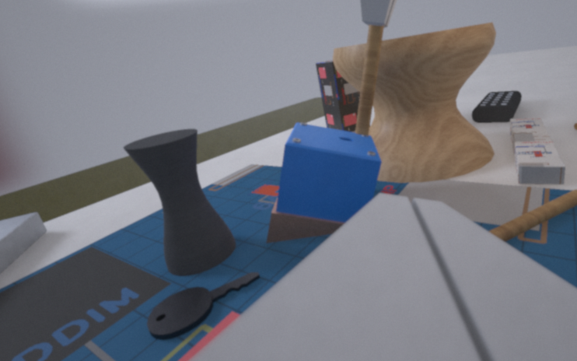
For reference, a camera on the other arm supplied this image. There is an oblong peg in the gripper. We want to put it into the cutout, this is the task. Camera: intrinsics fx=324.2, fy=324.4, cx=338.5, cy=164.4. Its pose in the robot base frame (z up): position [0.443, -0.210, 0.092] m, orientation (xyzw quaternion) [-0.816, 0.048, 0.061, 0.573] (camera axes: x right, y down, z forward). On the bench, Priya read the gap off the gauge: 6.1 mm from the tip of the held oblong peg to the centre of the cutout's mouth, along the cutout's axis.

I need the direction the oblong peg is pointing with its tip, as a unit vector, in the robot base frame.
[-0.26, -0.01, -0.97]
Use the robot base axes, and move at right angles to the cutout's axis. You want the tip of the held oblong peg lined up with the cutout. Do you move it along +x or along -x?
-x
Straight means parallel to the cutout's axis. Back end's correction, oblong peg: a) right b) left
a
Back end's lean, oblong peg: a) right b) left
b
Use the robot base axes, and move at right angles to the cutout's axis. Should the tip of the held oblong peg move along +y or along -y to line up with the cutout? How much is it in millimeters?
Unclear from this view: somewhere between 3.0 mm +y and 13.0 mm +y. A closer look or another angle would help.
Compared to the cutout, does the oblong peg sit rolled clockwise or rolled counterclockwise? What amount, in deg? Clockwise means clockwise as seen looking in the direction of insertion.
Can't tell exactly from this view: probably between 39 deg clockwise and 4 deg clockwise. I'd look again from closer, or from another side.
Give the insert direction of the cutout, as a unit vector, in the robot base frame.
[-0.33, 0.00, -0.94]
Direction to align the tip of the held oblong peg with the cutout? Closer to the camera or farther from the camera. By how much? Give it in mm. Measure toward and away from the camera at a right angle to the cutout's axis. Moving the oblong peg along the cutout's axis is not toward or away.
Can't tell exactly from this view: somewhere between 1.0 mm farther and 12.0 mm farther. A closer look or another angle would help.
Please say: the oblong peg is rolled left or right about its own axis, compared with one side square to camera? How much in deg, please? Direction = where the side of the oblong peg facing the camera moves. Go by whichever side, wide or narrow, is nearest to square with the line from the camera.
Hard to tell from this view: probably between 27 deg left and 7 deg right. A closer look or another angle would help.
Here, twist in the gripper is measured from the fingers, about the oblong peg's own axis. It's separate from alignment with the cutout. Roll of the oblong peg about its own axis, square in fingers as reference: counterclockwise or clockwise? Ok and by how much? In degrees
Can't tell exactly from this view: probably between 5 deg clockwise and 30 deg counterclockwise. A closer look or another angle would help.
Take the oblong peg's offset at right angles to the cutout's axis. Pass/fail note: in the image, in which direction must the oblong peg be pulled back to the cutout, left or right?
Left
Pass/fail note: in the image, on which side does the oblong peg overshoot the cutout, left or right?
Right
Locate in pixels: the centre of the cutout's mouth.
(346, 138)
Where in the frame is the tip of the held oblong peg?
(361, 133)
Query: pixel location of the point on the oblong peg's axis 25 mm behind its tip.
(367, 91)
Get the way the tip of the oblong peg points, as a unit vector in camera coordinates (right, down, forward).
[-0.11, 0.94, 0.33]
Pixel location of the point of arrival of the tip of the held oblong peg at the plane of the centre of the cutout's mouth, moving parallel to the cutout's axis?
(359, 143)
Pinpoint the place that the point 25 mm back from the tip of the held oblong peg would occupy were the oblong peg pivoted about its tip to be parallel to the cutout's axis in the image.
(370, 92)
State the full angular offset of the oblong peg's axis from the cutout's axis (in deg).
4
